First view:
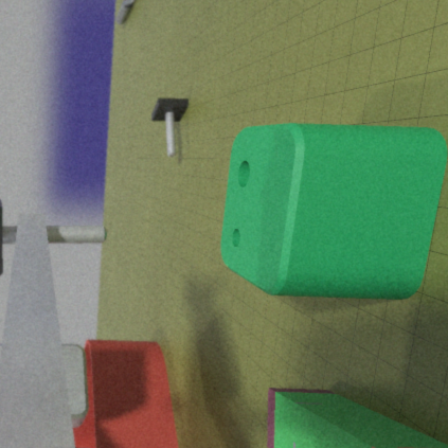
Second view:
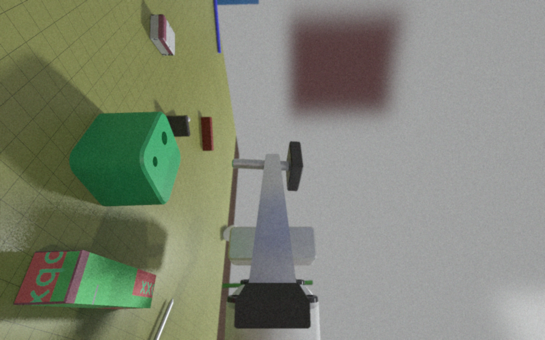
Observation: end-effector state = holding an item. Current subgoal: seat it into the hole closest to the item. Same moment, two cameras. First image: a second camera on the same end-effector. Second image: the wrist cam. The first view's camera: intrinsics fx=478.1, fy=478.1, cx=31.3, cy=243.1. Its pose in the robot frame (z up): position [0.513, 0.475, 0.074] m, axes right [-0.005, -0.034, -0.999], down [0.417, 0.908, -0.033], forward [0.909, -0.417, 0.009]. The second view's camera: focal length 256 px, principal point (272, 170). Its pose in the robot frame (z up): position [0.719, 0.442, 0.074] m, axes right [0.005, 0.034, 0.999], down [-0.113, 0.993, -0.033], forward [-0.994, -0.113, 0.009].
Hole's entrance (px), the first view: (236, 237)
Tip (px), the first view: (105, 234)
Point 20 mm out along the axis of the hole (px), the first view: (151, 234)
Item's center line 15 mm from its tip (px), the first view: (40, 234)
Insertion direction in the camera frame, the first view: [1.00, 0.03, -0.01]
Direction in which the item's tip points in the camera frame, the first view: [1.00, -0.01, 0.08]
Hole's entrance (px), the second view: (155, 161)
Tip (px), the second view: (232, 163)
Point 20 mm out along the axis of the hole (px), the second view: (203, 160)
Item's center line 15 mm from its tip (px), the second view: (267, 165)
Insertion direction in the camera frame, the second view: [-1.00, 0.03, -0.01]
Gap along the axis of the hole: 31 mm
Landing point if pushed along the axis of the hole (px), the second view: (157, 165)
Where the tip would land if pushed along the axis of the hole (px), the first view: (241, 238)
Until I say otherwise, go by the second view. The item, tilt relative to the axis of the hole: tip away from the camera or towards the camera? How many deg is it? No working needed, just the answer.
3° towards
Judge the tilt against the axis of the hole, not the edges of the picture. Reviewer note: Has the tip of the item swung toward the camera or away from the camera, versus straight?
The tip has swung 3° toward the camera.
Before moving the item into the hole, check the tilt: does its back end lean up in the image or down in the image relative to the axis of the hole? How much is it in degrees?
5° down
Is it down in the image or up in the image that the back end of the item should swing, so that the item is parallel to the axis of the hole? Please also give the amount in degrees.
5° up
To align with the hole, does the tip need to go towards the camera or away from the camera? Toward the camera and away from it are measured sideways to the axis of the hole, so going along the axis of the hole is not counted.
Towards
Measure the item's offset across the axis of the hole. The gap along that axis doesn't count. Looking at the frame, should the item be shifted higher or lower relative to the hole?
Higher
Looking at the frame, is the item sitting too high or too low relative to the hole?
Too low
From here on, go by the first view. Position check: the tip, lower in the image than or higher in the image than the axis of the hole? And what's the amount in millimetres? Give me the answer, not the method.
0 mm
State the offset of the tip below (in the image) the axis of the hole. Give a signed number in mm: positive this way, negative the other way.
0
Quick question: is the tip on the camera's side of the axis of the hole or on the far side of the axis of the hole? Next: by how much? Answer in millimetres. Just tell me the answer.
3 mm to the camera's side
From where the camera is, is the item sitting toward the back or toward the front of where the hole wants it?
front
